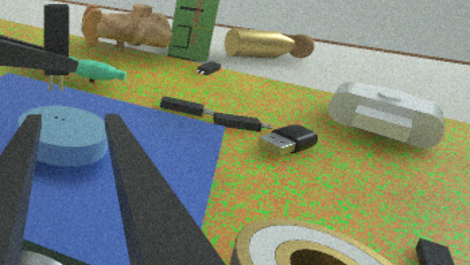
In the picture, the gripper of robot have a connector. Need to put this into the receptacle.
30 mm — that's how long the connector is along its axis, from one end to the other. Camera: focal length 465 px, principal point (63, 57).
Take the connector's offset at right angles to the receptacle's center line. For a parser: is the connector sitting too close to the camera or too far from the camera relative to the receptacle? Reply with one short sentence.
It is too close to the camera.
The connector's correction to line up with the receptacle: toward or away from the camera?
Away
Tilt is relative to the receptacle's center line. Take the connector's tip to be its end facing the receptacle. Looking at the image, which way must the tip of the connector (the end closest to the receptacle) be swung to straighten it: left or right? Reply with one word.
left
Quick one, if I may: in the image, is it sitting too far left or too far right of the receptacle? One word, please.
left
